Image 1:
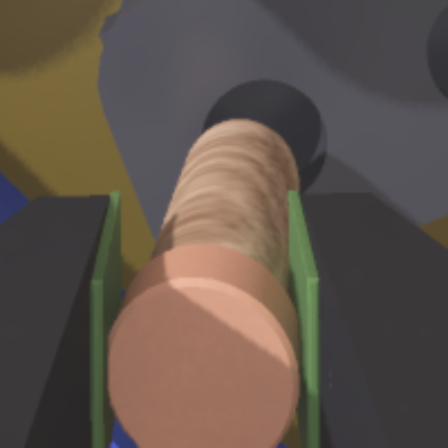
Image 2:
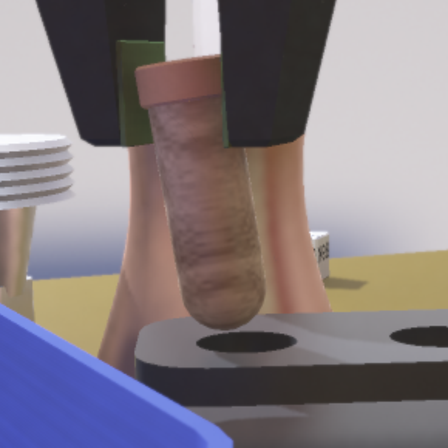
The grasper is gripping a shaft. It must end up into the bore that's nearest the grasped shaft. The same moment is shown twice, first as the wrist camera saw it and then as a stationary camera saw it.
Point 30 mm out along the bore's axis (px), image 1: [284, 257]
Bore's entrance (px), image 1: [264, 143]
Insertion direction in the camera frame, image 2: [0.01, 0.96, 0.26]

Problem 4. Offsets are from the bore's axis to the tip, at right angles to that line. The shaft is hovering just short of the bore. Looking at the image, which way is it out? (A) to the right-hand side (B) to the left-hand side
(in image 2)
B

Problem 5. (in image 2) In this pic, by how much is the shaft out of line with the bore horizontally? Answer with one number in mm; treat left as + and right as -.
+2.8 mm
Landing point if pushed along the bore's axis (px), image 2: [230, 342]
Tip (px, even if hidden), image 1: [245, 157]

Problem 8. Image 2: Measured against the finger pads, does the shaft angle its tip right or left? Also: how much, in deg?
8° right
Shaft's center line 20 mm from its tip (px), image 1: [230, 232]

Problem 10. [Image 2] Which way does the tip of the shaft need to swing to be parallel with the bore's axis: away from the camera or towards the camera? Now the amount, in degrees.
2° away

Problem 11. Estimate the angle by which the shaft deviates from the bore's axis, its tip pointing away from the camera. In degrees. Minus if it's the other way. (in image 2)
-2
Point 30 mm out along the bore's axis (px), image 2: [242, 164]
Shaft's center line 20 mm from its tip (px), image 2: [210, 212]
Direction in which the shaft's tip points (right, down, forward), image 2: [0.15, 0.96, 0.24]
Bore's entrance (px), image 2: [246, 341]
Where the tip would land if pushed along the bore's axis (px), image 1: [245, 150]
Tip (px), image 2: [230, 328]

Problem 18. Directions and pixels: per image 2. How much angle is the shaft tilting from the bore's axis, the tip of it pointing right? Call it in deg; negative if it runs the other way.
8
